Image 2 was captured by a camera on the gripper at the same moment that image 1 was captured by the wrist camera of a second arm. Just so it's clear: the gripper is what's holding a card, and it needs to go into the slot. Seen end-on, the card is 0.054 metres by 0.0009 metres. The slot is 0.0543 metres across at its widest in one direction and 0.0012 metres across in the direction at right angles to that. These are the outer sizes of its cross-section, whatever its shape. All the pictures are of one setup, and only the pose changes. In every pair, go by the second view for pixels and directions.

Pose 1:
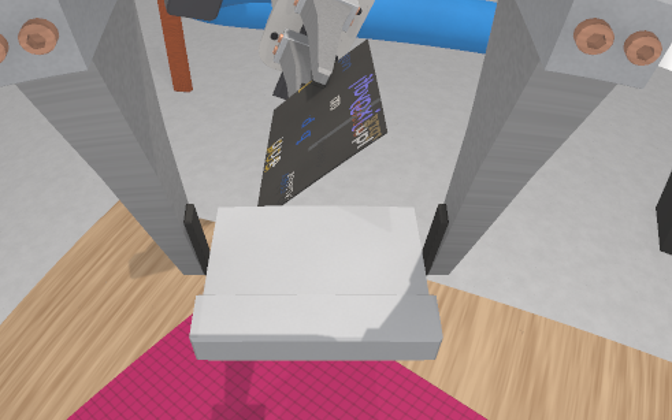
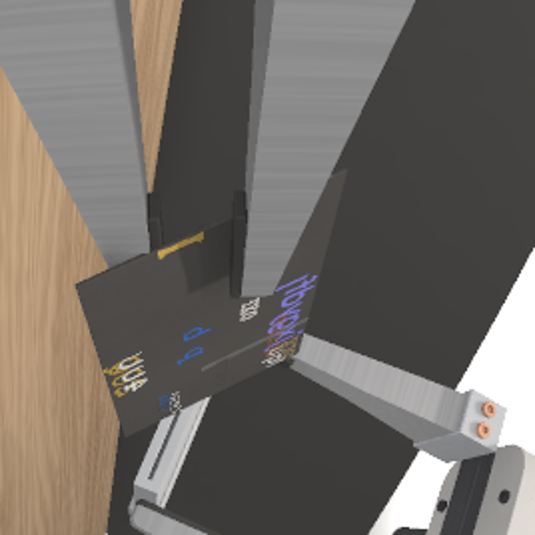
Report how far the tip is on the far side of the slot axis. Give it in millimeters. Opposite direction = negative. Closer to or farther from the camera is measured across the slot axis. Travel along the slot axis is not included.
-0.9

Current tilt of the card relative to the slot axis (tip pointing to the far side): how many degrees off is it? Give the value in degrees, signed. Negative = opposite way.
-2

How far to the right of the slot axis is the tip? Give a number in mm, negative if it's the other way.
7.3
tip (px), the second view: (213, 393)

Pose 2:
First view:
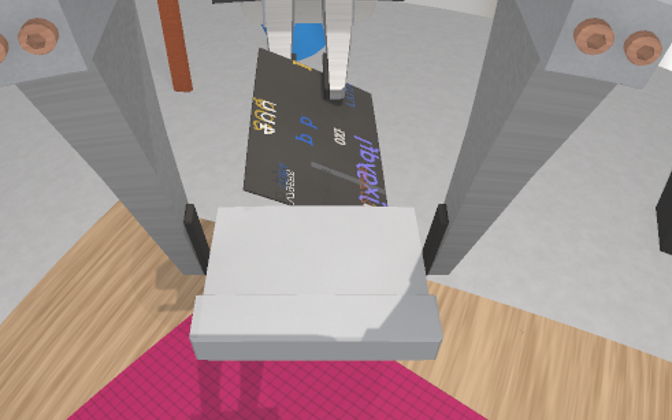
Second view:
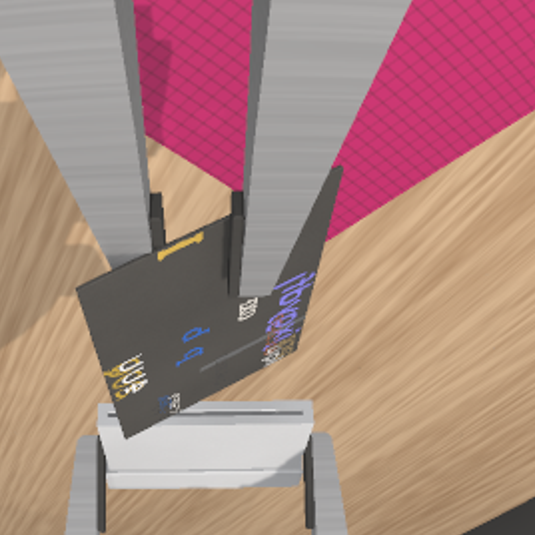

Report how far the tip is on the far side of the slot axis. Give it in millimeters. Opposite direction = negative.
4.3

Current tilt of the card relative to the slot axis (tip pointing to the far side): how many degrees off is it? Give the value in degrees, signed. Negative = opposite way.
5

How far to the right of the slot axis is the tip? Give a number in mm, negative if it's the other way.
1.6
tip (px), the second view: (212, 393)
